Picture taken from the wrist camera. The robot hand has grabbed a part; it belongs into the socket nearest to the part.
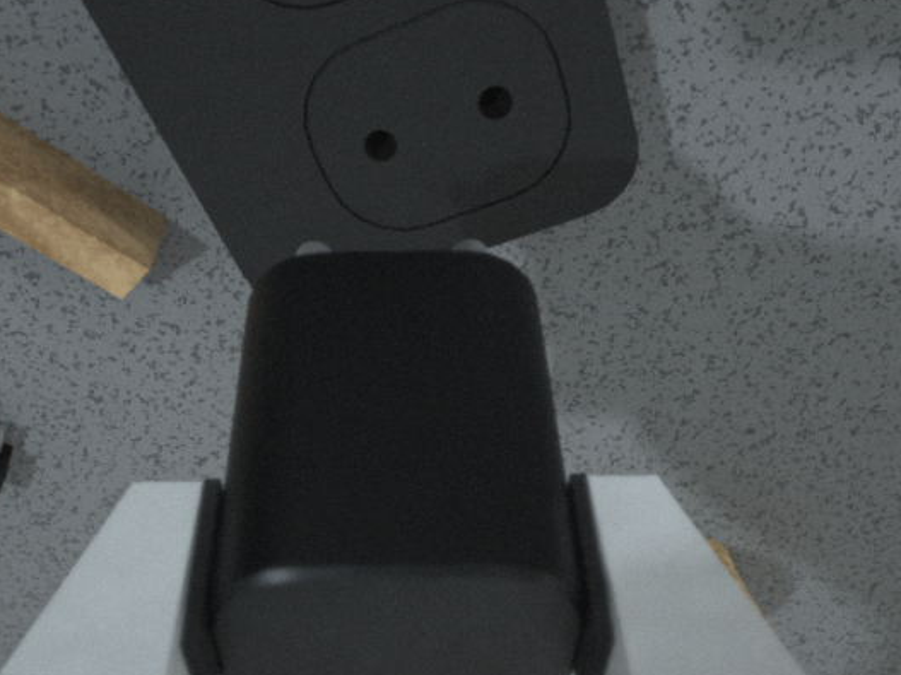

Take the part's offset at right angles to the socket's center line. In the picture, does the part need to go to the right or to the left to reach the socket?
It needs to go to the right.
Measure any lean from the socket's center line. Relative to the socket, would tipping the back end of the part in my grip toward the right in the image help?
No
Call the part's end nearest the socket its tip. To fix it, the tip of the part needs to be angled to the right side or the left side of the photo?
It needs to be angled to the right side.
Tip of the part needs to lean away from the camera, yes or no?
Yes
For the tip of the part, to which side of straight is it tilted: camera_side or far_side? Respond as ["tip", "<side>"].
["tip", "camera_side"]
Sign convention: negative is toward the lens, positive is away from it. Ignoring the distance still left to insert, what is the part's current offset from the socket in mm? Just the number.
-4.0
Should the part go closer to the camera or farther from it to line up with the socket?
Farther
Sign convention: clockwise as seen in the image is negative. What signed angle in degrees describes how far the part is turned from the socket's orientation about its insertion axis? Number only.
-21
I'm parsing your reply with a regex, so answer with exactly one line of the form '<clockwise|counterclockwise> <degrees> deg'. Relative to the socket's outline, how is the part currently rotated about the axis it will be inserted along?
clockwise 21 deg
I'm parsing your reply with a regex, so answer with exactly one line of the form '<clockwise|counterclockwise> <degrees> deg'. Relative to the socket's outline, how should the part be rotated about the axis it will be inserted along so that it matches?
counterclockwise 21 deg
